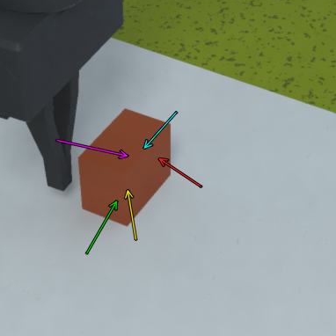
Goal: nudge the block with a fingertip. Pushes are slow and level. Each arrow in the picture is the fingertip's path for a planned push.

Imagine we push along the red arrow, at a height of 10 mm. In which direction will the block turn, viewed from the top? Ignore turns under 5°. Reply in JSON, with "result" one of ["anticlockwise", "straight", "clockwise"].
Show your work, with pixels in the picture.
The push goes from [201, 186] to [159, 158].
In the picture, it goes mostly left.
The center of mass is at [126, 166]. Projected to the push's height, it's at [126, 181].
The push's line passes above the center of mass.
Pushing left, above the center of mass, turns it counterclockwise.
Answer: {"result": "anticlockwise"}
